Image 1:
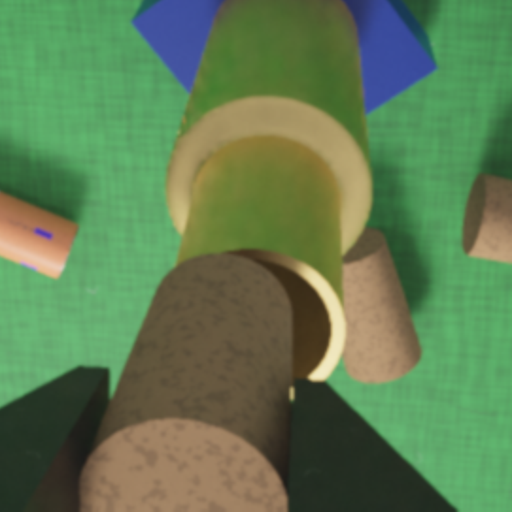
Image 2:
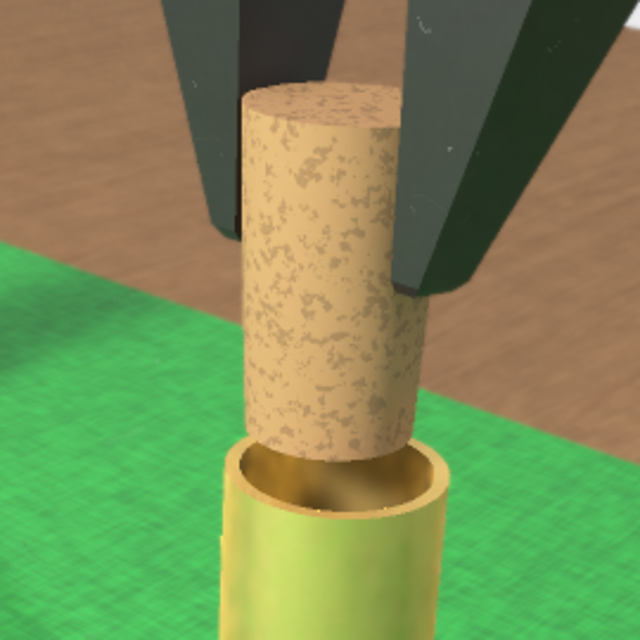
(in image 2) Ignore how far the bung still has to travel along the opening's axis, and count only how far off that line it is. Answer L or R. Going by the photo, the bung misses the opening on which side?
L
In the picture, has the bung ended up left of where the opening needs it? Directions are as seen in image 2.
Yes
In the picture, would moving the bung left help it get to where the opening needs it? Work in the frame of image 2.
No
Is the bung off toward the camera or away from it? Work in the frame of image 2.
away
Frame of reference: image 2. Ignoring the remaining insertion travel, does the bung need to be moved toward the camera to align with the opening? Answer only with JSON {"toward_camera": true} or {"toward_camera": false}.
{"toward_camera": true}
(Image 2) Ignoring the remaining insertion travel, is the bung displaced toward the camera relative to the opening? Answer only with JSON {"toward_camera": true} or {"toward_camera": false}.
{"toward_camera": false}
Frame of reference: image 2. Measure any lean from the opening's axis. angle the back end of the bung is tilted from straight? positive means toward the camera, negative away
-2°
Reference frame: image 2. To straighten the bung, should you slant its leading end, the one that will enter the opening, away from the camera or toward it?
away
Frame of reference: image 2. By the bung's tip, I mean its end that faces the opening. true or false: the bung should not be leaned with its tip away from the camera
false
